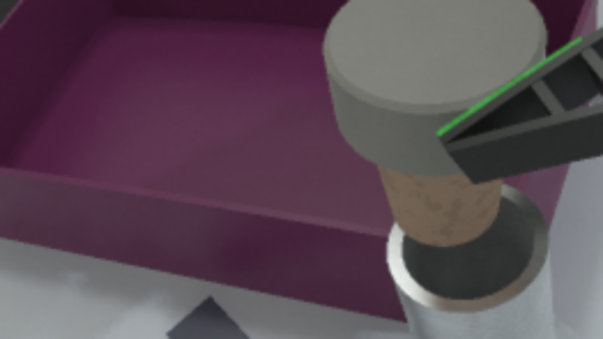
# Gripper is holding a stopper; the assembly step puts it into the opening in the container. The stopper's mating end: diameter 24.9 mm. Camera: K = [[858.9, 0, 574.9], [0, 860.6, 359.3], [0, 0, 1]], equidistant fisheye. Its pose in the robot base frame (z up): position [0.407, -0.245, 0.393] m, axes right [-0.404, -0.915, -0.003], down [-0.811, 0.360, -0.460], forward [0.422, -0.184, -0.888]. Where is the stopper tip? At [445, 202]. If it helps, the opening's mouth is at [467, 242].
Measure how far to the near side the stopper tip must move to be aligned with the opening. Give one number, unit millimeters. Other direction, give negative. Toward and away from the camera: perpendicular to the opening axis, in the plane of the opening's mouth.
7.8

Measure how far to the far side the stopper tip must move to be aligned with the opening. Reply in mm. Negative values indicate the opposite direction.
-7.8

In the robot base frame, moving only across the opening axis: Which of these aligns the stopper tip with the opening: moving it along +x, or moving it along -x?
-x

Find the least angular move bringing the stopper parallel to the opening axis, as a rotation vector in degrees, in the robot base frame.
[-4, 1, 0]

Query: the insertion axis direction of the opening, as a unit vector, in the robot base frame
[0.00, 0.00, -1.00]

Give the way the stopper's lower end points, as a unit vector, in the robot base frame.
[0.02, 0.08, -1.00]

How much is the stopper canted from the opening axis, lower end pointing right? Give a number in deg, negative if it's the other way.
-5

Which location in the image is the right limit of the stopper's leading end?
[498, 194]

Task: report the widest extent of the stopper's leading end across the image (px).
107 px

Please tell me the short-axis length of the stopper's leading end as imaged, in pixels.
84 px

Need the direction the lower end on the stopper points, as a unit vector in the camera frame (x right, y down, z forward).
[-0.08, 0.47, 0.88]

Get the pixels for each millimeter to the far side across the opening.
4.2

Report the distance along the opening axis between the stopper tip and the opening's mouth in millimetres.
3.8 mm

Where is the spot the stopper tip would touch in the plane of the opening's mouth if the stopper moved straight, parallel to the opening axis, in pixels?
[447, 214]

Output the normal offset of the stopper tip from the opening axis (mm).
8.2 mm
